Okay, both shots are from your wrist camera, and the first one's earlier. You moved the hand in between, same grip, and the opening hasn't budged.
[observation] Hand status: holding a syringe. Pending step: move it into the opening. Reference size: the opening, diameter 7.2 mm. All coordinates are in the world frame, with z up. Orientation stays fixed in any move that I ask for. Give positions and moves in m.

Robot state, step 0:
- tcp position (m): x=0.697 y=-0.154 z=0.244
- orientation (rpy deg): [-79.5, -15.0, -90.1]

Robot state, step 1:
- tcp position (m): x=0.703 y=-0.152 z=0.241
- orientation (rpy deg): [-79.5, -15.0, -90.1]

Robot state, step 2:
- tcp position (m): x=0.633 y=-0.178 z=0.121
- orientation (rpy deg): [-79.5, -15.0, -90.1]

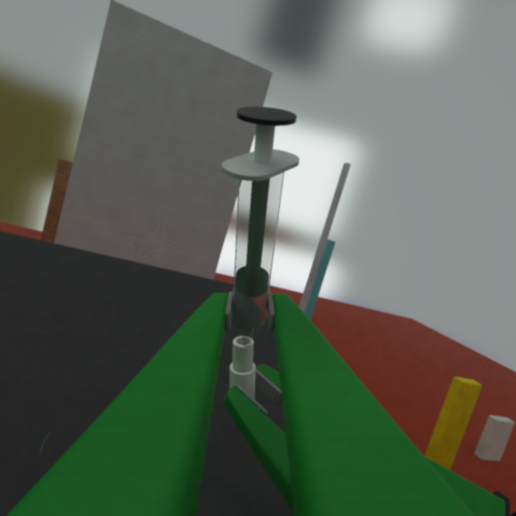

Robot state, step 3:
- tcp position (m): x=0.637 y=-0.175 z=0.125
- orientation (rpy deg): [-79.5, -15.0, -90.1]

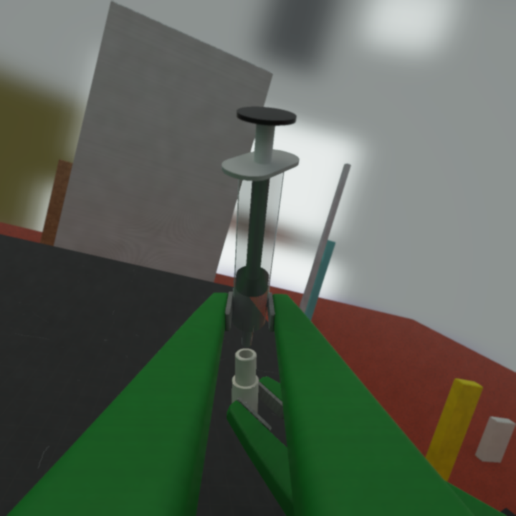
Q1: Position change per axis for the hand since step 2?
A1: x=0.004 y=0.003 z=0.004
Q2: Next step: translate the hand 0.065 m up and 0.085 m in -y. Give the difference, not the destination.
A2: x=0.000 y=-0.085 z=0.065
